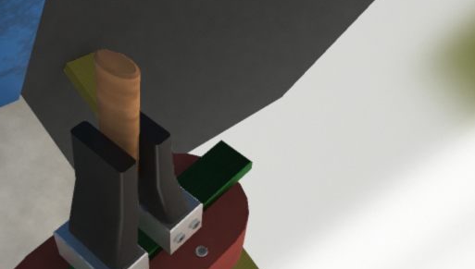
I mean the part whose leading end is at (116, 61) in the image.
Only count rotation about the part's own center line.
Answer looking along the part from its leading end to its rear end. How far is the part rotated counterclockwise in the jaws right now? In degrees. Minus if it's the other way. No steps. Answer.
8.4
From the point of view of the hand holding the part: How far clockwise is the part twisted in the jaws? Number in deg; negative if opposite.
8.4
